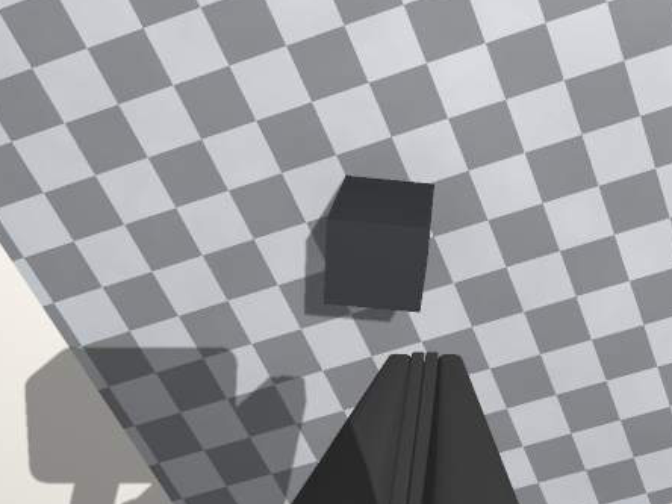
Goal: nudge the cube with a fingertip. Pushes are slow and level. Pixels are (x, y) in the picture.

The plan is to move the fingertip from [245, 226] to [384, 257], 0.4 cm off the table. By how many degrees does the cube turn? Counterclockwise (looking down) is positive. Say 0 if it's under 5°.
50
